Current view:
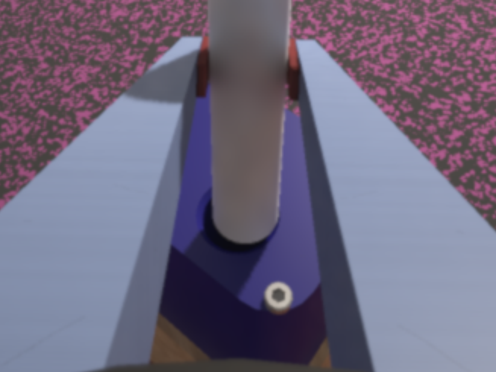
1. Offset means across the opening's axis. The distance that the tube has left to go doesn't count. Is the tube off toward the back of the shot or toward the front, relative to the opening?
Toward the front
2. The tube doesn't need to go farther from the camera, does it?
Yes, it does.
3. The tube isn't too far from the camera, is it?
No, it isn't.
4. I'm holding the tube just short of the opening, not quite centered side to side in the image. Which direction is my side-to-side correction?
Leftward.
